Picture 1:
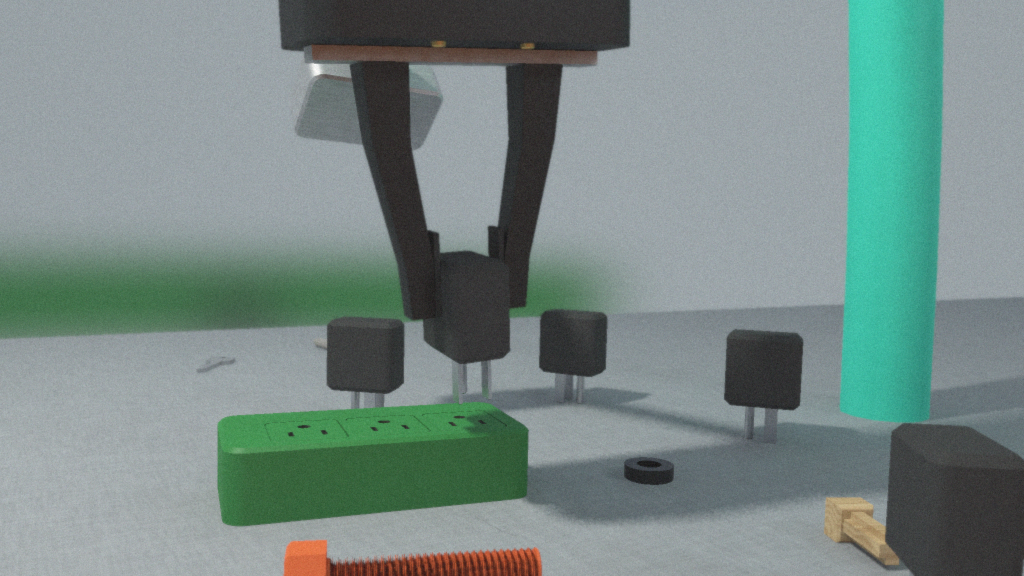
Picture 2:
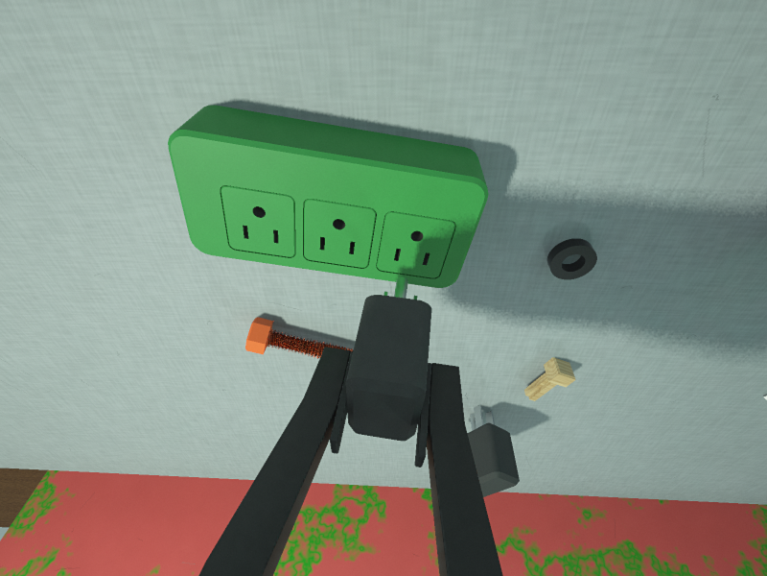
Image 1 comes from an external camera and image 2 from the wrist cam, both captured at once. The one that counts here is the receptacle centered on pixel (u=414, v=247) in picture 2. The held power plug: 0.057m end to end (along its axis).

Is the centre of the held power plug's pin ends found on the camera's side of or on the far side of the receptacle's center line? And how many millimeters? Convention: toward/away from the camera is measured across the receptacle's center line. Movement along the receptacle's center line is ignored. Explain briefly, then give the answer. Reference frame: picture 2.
Picture 2: tip at [401, 289], receptacle at [414, 247]
Picture 1: tip at [467, 396], receptacle at [463, 420]
Let g be the gap along the axis, d the offset away from picture 2's camera, and s the offset to the right in picture 2
s ≈ -5.3 mm
In picture 2 it looks 17.6 mm out along the axis: 0.6 g + 0.8 d + 0.02 s = 17.6
In picture 1 it looks 9.5 mm out along the axis: 0.97 g - 0.2 d + 0.11 s = 9.5
Solving: g = 13.0 mm, d = 12.4 mm
Answer: Far side, 12.4 mm

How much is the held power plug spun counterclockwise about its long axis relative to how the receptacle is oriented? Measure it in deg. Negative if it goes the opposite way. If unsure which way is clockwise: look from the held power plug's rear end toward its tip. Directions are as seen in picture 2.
5

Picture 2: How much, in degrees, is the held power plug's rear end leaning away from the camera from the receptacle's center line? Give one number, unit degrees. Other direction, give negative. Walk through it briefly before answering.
If it were straight, the held power plug would be seen about 43° from end-on
It's seen about 47° from end-on
Its rear end leans 47 - 43 = 4° away from the camera, so its tip points towards the camera
Answer: 4

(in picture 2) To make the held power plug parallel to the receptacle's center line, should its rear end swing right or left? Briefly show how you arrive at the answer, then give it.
Tip at [401, 289]
50 mm back along its center line: [385, 398]
If it were straight, that would be at [398, 393]
The difference has a component of 14.2 px left
At about 3.02 px/mm, that's 14.2 / 3.02 = 4.7 mm
Its rear end leans asin(4.7 / 50) = 5° that way, so its tip points right
Answer: Right
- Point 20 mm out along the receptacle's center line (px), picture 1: [464, 373]
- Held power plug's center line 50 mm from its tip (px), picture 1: [463, 274]
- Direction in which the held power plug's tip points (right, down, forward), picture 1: [0.02, 0.98, 0.19]
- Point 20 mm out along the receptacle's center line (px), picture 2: [414, 278]
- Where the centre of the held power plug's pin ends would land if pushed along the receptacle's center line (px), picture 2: [401, 270]
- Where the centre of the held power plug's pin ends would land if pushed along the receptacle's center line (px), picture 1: [466, 428]
